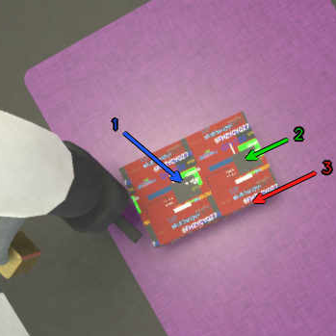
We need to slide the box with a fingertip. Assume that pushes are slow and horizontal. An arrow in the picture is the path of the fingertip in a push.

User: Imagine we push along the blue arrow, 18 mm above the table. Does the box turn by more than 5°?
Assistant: Yes.
